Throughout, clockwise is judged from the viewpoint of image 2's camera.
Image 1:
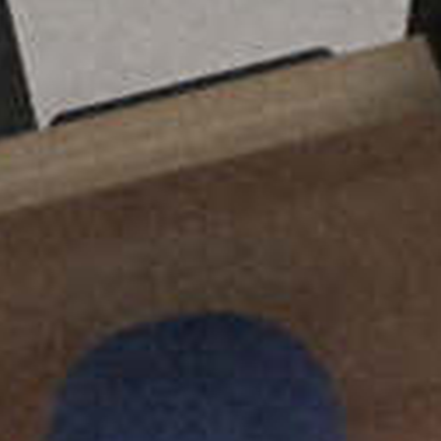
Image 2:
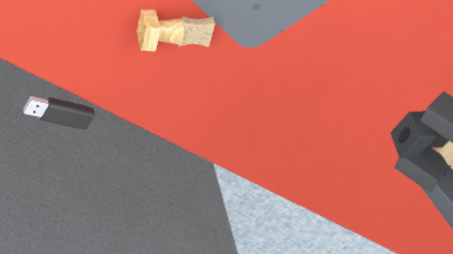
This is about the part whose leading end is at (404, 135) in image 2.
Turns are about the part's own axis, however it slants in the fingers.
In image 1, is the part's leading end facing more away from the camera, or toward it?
away
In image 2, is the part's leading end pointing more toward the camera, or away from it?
toward
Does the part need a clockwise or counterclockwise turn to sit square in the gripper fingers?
counterclockwise
